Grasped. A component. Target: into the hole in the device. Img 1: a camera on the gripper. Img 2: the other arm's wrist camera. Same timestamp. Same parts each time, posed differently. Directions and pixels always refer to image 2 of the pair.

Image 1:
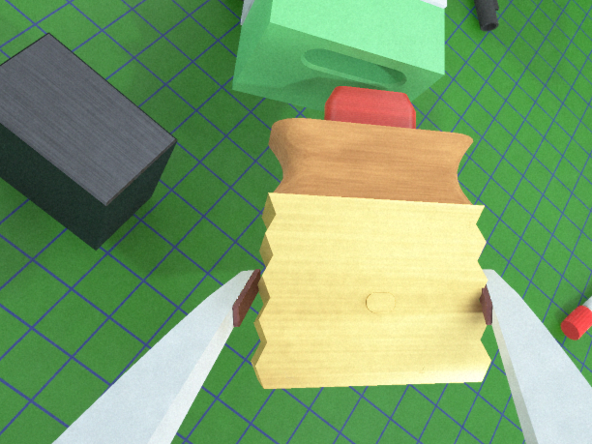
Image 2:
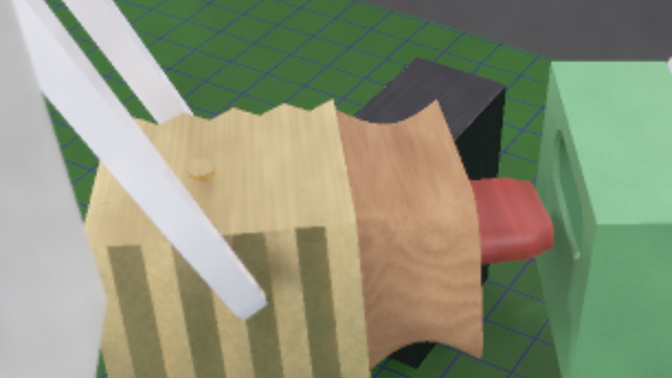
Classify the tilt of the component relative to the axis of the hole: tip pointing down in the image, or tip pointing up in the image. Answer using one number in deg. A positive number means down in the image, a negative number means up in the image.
-5
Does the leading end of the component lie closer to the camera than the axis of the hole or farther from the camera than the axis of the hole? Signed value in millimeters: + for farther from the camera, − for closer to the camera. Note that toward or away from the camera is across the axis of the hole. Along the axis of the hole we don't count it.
-4.4
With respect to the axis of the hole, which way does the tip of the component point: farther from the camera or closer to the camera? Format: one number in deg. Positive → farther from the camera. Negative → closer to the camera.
+1
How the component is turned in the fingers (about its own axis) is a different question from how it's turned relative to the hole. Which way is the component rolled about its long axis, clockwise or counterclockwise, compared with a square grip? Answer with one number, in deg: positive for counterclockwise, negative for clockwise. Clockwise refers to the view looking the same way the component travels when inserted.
-16
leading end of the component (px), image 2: (541, 214)
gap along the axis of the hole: 6.0 mm

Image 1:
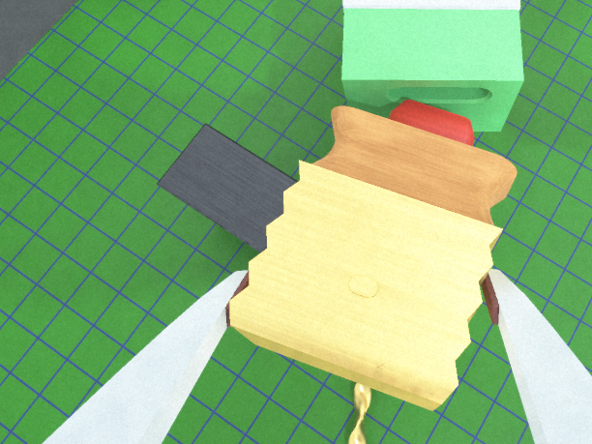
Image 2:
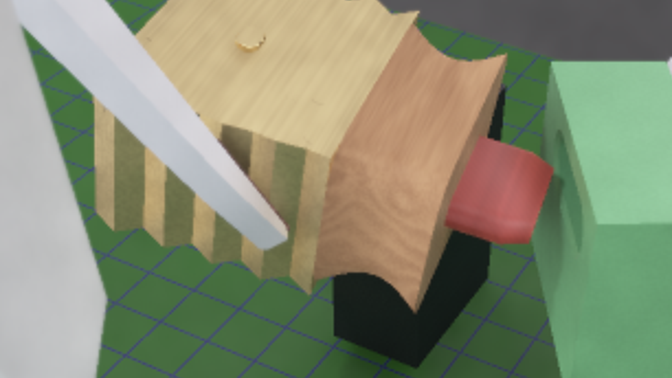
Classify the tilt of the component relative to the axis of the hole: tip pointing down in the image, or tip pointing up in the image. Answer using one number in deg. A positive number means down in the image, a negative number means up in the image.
+19
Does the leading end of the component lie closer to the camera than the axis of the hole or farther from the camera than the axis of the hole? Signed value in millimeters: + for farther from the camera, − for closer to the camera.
+2.3
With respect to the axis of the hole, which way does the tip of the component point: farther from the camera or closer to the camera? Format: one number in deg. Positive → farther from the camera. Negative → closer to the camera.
-11
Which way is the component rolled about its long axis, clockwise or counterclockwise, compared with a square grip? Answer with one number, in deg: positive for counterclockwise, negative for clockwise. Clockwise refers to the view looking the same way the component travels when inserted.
-2
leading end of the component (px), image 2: (541, 205)
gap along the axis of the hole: 4.6 mm

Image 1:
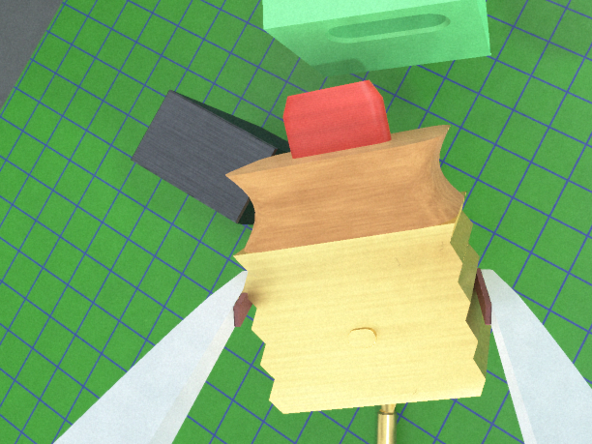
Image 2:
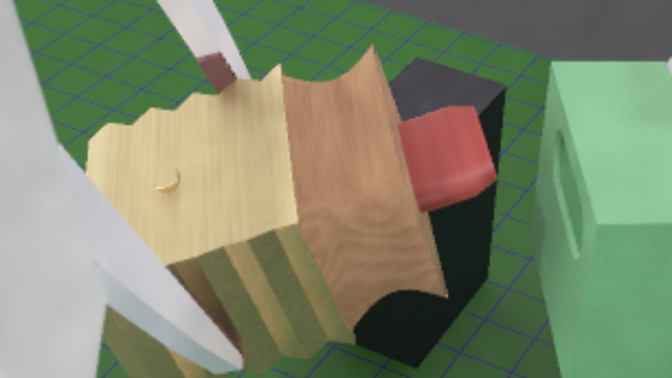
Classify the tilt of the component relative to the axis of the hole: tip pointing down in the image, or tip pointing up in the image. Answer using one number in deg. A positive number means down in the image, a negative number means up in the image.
-17
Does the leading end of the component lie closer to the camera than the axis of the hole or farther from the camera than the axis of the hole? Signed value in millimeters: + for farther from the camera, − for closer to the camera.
+13.4
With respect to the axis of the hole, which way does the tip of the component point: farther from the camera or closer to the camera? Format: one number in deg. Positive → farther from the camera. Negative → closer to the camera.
-7
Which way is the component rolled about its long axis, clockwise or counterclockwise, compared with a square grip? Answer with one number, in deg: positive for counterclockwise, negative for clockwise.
+11
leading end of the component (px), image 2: (485, 142)
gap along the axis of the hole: 14.3 mm

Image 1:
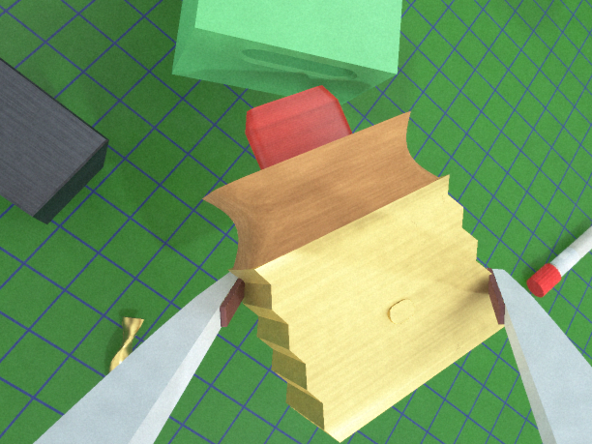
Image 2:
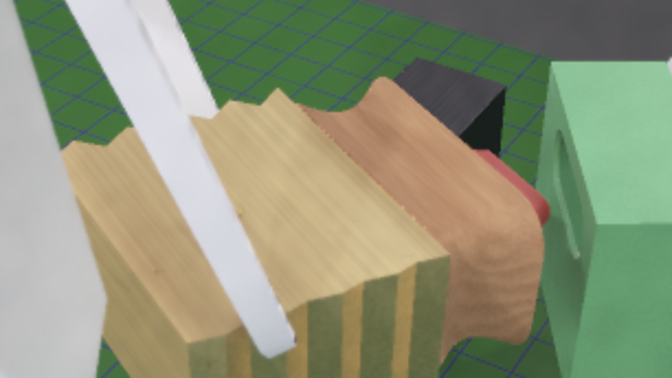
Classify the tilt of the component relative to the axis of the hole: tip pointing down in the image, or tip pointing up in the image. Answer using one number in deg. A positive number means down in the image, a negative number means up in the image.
-15
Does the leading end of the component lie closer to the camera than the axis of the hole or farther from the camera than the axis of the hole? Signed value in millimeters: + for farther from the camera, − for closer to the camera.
+2.5
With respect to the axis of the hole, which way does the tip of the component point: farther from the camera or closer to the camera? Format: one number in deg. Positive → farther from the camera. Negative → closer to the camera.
+26
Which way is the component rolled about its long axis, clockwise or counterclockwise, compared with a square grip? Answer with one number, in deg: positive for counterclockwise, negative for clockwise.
-29
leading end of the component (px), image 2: (515, 185)
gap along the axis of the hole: 9.9 mm

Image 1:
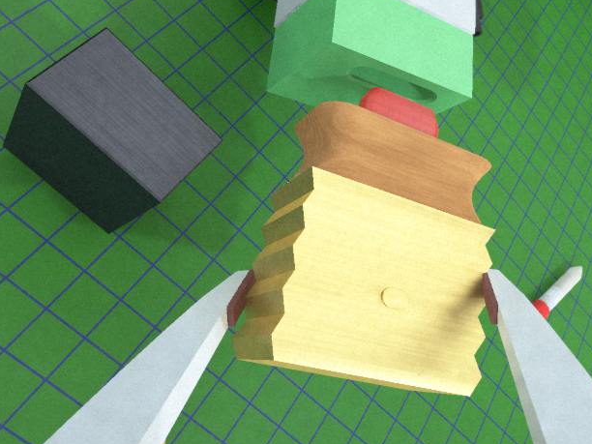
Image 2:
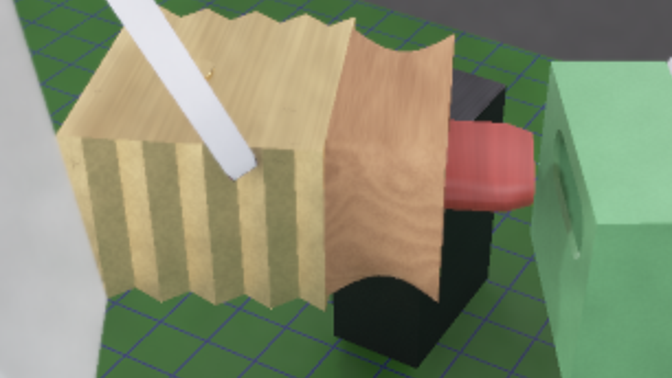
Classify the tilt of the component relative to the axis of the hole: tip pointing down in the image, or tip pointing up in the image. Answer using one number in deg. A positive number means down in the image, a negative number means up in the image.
+4
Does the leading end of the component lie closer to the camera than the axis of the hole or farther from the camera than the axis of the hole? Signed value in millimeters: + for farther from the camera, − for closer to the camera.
-3.5
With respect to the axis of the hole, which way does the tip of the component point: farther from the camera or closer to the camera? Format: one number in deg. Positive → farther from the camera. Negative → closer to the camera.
-6
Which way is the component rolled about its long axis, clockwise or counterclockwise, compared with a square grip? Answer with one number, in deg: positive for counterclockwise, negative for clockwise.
-31
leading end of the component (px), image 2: (532, 167)
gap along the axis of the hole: 7.5 mm
